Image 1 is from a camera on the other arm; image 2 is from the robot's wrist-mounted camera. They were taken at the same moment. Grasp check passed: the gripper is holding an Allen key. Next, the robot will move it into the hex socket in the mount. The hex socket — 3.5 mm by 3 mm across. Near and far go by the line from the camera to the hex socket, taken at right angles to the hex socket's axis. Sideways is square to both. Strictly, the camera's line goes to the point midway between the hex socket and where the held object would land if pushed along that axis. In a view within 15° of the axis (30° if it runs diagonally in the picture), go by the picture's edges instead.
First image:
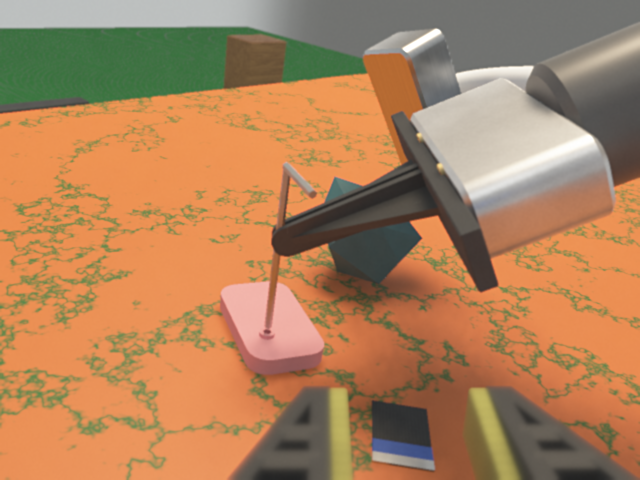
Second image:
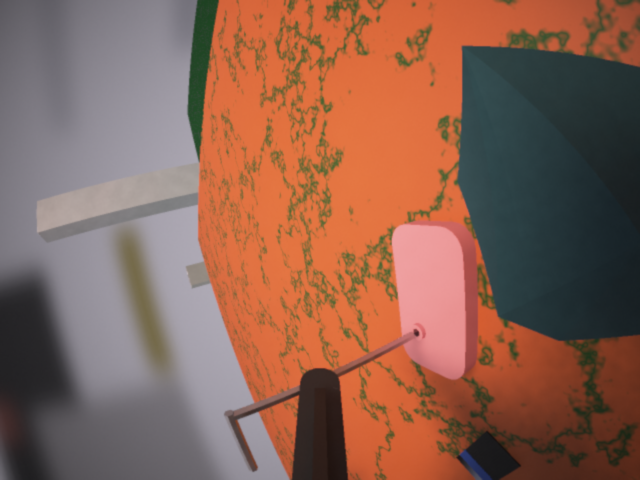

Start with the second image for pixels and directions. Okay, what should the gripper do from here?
It's lined up and straight, so guide it straight in.
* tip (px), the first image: (267, 327)
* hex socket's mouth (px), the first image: (267, 331)
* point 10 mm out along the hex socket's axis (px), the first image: (269, 310)
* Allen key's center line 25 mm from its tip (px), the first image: (274, 273)
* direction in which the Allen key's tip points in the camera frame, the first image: [-0.14, 0.89, 0.44]
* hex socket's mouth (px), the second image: (416, 332)
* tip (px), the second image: (412, 335)
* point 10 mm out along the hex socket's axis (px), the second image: (396, 343)
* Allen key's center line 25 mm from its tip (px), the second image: (356, 364)
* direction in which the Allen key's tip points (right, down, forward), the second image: [0.86, -0.23, 0.45]
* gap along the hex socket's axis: 2.1 mm
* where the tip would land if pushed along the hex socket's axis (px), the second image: (416, 332)
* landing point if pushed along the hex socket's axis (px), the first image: (267, 331)
